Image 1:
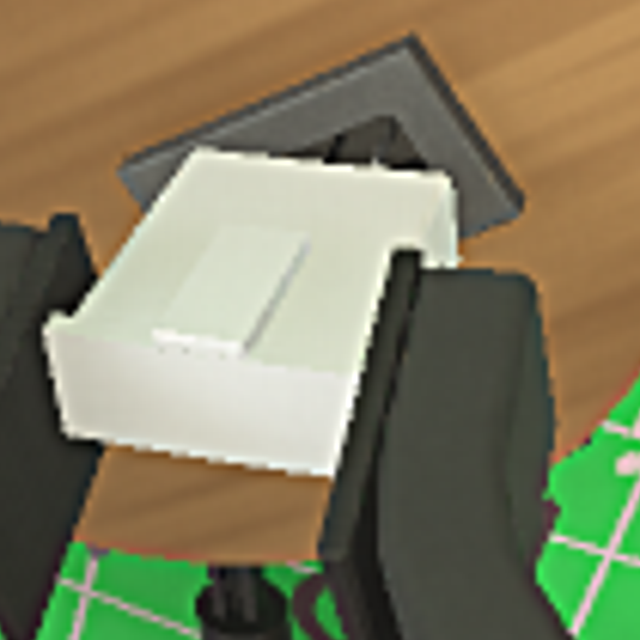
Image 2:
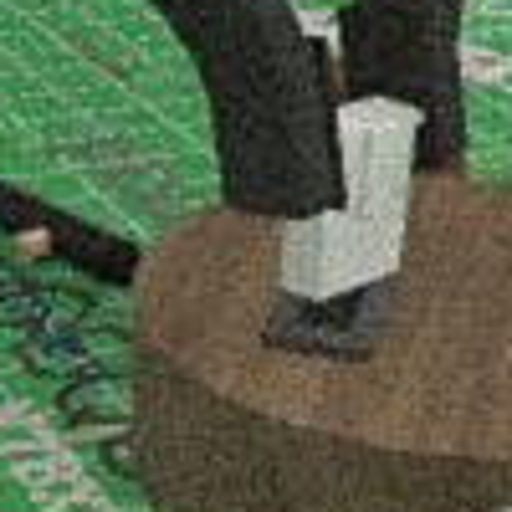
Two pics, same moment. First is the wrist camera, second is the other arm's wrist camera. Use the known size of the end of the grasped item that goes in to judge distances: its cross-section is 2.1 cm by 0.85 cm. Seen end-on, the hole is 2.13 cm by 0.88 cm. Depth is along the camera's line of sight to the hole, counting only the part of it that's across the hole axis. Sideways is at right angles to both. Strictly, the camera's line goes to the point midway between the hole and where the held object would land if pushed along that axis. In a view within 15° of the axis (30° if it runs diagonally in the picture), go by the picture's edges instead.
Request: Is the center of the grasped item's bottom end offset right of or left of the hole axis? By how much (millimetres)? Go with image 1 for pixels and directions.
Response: right, 1.1 mm
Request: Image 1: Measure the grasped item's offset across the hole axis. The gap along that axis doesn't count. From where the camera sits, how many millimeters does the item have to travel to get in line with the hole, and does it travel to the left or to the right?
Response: 1.1 mm, to the left
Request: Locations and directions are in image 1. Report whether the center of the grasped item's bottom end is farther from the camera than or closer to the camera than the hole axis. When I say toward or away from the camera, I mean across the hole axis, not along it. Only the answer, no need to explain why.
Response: closer
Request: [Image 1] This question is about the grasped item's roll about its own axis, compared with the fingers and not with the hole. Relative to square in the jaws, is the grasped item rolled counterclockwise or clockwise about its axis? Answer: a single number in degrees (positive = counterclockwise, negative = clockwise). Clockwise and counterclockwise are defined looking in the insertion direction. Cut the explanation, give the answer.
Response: 0
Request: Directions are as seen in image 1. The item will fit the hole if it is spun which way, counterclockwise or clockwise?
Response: counterclockwise
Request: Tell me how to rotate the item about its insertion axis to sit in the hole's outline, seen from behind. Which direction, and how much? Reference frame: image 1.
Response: Counterclockwise, 28 degrees
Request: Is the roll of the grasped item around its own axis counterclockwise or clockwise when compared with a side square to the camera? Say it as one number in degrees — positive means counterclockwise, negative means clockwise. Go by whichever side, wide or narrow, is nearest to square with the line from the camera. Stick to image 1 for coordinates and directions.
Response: 30
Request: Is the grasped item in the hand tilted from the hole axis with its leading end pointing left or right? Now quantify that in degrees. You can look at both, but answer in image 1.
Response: right, 3 deg
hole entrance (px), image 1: [311, 199]
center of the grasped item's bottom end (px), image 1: [324, 207]
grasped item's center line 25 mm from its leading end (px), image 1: [219, 390]
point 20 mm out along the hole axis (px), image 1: [245, 336]
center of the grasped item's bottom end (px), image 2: [340, 277]
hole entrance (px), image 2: [333, 299]
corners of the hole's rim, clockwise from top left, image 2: [320, 270], [371, 277], [347, 331], [293, 323]
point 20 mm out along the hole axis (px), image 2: [341, 186]
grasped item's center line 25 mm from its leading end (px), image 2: [355, 129]
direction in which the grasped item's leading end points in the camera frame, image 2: [-0.03, 0.92, 0.38]
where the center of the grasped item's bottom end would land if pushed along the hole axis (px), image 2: [337, 311]
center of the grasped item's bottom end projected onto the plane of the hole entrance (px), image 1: [342, 169]
